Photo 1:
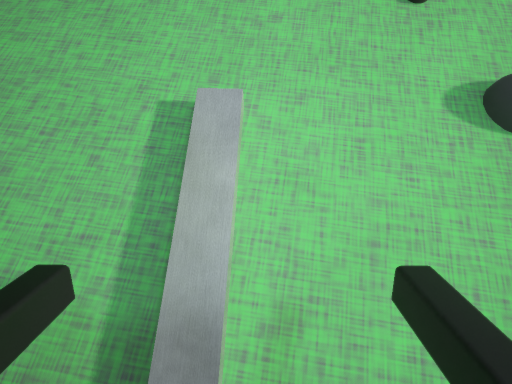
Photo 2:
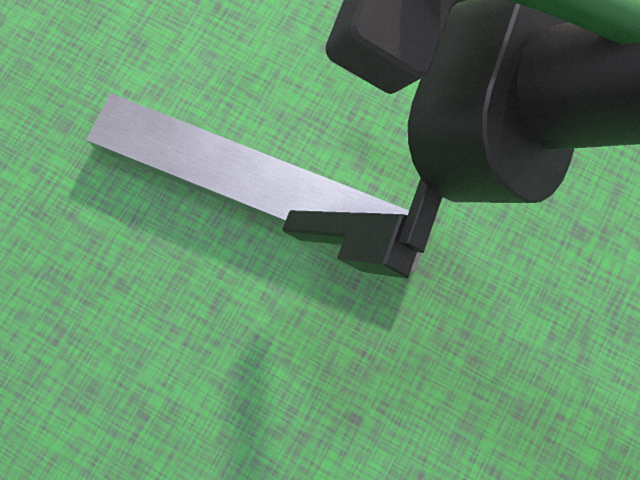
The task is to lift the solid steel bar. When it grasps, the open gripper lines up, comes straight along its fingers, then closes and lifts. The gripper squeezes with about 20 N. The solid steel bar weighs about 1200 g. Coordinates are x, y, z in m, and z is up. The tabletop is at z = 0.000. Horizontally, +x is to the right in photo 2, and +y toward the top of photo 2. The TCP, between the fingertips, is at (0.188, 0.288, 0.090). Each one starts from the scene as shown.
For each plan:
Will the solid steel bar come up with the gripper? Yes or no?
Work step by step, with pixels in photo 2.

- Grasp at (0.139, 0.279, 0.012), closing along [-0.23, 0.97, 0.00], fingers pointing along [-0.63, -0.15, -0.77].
Open fingertips: (241, 104) and (276, 260)
Their height above the table: 0.012 m
Way in: clear.
The fingers overlap it by 0.015 m from their tips.
They meet a corner or a slope.
That's too steep for friction to hold.
Answer: No

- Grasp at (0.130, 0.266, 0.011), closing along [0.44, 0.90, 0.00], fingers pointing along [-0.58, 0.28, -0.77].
Open fingertips: (203, 274) and (281, 128)
Their height above the table: 0.011 m
Way in: clear.
The fingers overlap it by 0.016 m from their tips.
Width at the pads: 0.035 m
Once gripped, the pads press on it head-on.
Weight: about 1200 g
Center of mass: (259, 183)
The pads can hold that.
Answer: Yes

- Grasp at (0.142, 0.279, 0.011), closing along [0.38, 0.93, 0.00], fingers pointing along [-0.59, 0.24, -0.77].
Open fingertips: (229, 257) and (295, 109)
Their height above the table: 0.011 m
Way in: clear.
The fingers overlap it by 0.015 m from their tips.
Width at the pads: 0.035 m
Once gripped, the pads press on it head-on.
Weight: about 1200 g
Center of mass: (259, 183)
The pads can hold that.
Answer: Yes

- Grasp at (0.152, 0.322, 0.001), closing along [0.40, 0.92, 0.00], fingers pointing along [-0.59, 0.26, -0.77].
Open fingertips: (246, 196) and (312, 58)
Their height above the table: 0.001 m
Way in: a finger hits the solid steel bar at (274, 205).
Answer: No

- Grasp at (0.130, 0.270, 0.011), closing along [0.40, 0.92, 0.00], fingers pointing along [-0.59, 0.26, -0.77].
Open fingertips: (208, 269) and (279, 121)
Their height above the table: 0.011 m
Way in: clear.
The fingers overlap it by 0.015 m from their tips.
Width at the pads: 0.035 m
Once gripped, the pads press on it head-on.
Weight: about 1200 g
Center of mass: (259, 183)
The pads can hold that.
Answer: Yes
